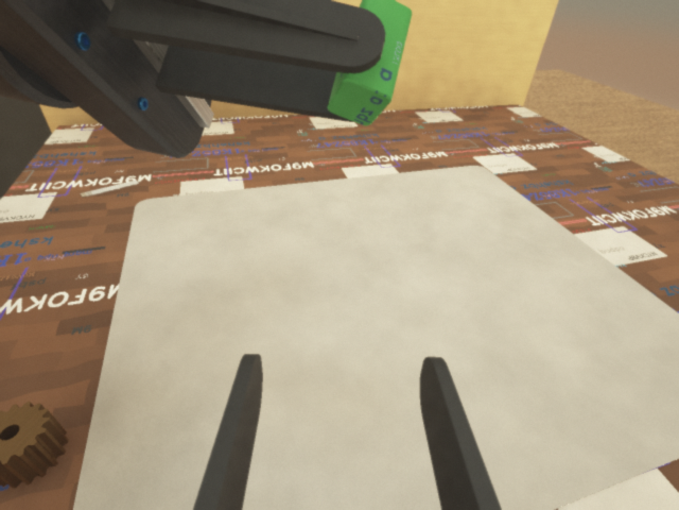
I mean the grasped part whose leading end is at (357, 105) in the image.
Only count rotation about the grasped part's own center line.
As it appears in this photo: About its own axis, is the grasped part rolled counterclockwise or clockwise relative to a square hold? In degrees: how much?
Clockwise, 20°
